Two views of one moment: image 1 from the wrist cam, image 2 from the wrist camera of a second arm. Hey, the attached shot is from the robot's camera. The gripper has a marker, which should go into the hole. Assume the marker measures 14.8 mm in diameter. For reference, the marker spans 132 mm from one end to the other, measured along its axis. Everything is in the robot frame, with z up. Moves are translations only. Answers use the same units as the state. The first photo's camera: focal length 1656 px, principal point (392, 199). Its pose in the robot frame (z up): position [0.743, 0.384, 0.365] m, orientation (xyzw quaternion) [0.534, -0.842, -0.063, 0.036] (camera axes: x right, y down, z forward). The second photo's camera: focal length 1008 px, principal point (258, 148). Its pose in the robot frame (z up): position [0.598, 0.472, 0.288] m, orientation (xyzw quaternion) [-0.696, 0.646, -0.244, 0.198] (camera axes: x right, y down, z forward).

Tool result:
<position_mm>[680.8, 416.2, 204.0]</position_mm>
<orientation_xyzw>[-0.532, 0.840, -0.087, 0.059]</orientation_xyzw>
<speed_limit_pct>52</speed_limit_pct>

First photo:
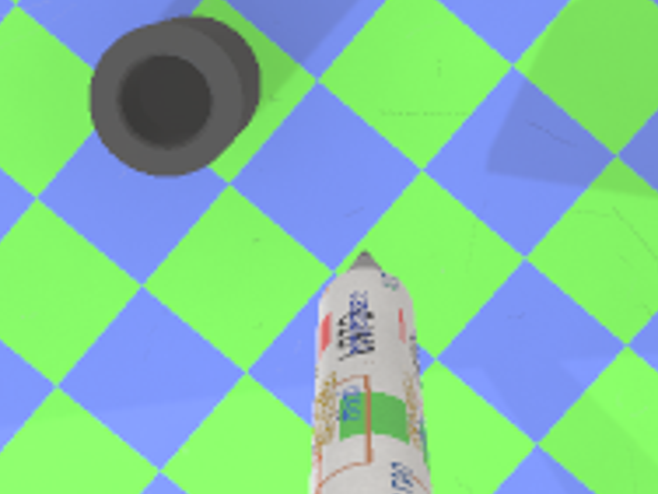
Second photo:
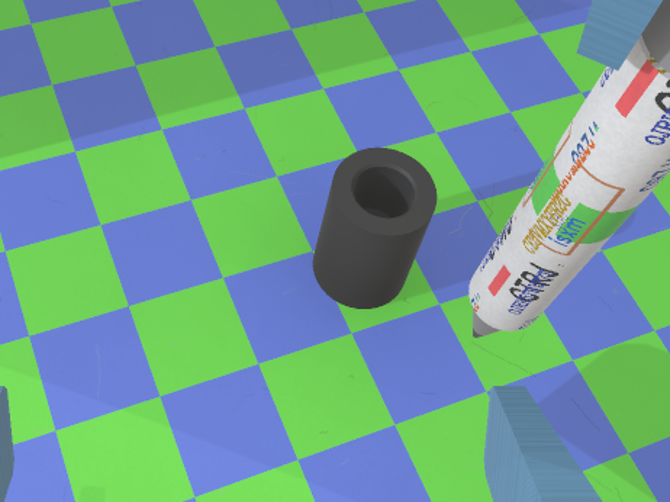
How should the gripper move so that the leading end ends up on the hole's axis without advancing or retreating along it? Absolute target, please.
[718.8, 435.4, 204.0]

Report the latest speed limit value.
52%

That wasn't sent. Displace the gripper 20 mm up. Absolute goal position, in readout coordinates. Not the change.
[680.8, 416.2, 224.0]
